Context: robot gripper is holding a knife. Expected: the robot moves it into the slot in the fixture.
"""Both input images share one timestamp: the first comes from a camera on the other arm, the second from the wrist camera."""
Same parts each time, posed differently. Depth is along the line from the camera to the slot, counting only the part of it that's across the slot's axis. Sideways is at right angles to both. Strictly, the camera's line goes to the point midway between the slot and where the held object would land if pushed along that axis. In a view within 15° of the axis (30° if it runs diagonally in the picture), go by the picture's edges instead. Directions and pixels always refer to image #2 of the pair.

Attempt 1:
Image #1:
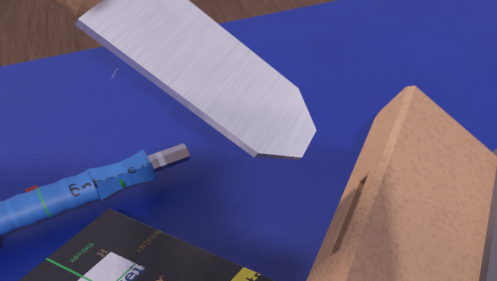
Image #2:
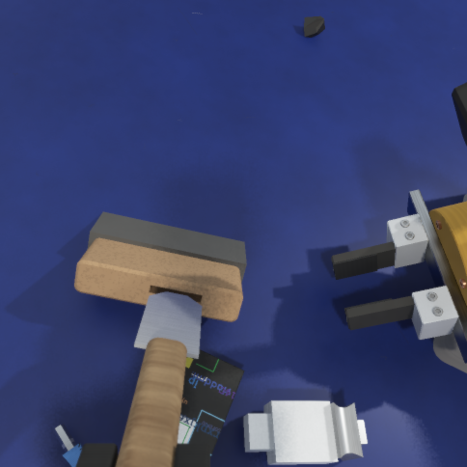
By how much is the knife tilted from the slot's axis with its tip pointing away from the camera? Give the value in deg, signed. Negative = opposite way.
0

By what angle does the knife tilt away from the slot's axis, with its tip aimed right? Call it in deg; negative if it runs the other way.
0

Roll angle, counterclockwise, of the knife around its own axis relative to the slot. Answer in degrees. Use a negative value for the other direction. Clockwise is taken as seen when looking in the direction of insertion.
0
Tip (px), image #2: [176, 294]

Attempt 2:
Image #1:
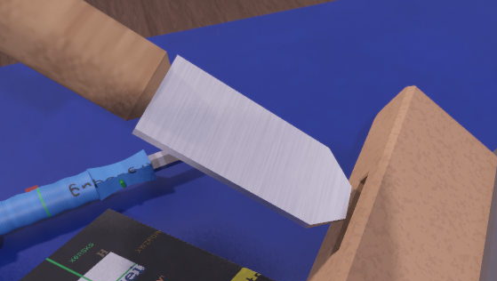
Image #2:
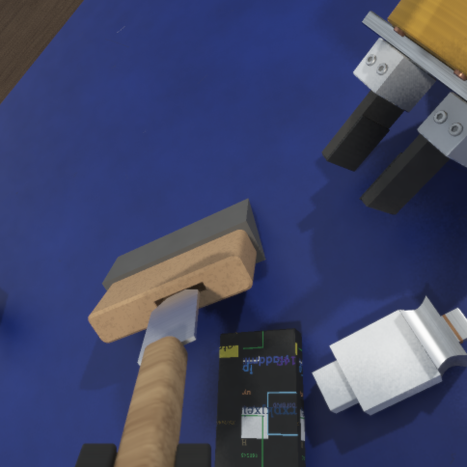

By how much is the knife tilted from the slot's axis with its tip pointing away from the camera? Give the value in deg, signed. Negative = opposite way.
6

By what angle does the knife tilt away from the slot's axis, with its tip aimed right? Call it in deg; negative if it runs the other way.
-6

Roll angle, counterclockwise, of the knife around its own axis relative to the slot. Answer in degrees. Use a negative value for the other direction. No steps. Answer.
1
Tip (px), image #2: [176, 294]

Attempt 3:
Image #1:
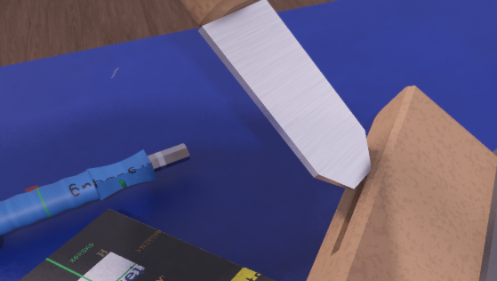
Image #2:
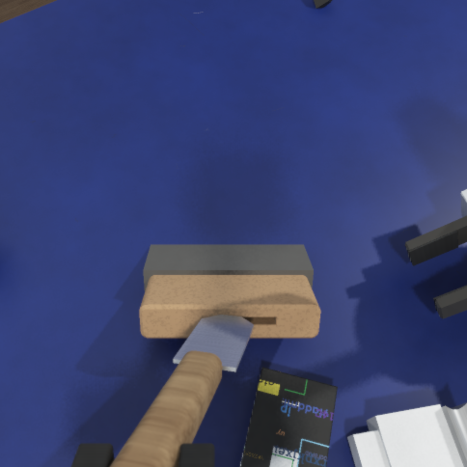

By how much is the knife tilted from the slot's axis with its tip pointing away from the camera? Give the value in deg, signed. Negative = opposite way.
8

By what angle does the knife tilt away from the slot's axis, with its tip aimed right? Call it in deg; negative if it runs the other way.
13

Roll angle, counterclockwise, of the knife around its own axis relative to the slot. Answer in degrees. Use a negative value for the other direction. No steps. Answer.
0
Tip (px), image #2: [231, 316]

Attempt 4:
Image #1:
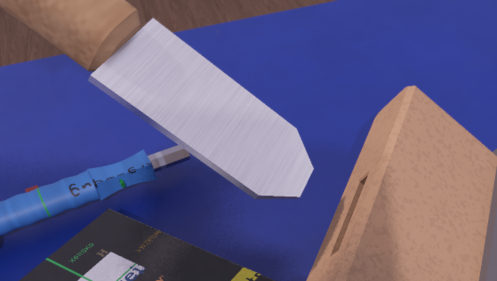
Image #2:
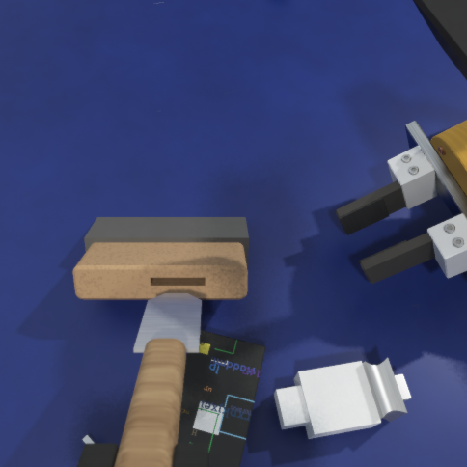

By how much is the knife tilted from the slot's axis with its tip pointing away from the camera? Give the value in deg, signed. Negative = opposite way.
0

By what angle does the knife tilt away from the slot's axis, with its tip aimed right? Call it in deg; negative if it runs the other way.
0

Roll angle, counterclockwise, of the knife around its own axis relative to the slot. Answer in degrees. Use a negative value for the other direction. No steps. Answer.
0
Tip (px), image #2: [176, 293]
